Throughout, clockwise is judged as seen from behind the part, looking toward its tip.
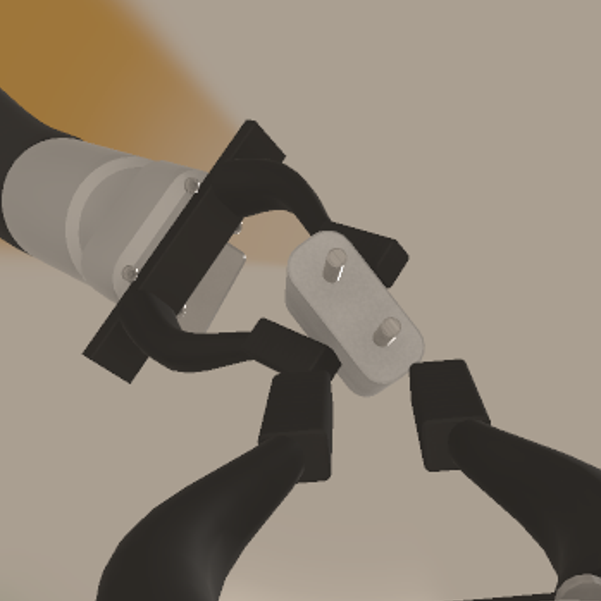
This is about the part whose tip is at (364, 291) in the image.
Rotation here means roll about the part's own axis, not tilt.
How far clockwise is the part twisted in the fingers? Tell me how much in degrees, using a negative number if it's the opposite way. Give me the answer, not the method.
-20

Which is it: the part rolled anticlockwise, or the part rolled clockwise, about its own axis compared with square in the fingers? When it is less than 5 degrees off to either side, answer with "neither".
Anticlockwise
